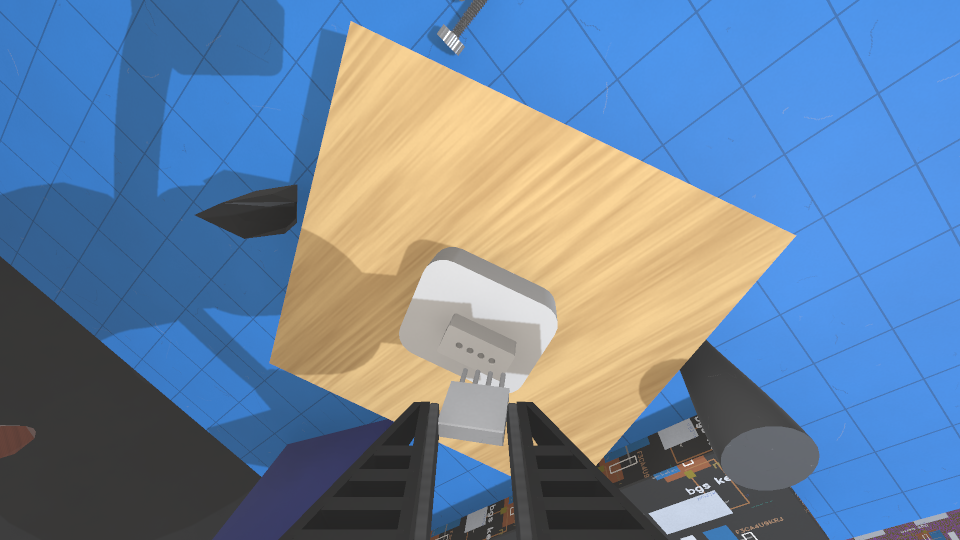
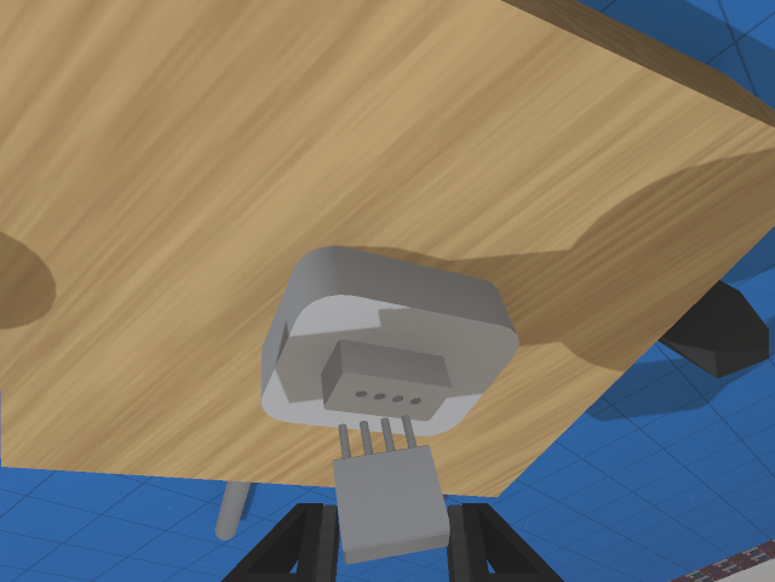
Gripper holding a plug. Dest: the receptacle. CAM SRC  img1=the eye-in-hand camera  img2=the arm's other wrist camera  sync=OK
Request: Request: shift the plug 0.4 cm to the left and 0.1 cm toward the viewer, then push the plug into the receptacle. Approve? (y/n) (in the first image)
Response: No. Tilt the plug's rear end 2° toward the viewer, pivoting on its tip. Roll it 23° clockwise, as seen from its rear end. Then make that move, and guide it straight in.
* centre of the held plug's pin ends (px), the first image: [484, 372]
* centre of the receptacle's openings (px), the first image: [475, 353]
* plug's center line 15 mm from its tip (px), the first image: [474, 413]
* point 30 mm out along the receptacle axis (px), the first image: [453, 434]
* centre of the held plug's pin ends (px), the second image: [374, 421]
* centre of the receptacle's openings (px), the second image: [389, 398]
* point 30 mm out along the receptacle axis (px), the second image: [423, 576]
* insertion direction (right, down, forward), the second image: [-0.16, -0.69, 0.71]
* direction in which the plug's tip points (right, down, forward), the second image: [-0.18, -0.65, 0.73]
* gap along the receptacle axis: 0.6 cm
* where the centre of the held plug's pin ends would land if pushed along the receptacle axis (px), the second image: [369, 394]
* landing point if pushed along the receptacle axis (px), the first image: [486, 360]
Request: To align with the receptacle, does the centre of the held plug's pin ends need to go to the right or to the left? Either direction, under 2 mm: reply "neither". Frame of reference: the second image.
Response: right
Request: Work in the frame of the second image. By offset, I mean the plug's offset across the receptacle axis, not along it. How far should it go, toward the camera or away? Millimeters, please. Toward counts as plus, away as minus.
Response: -2 mm
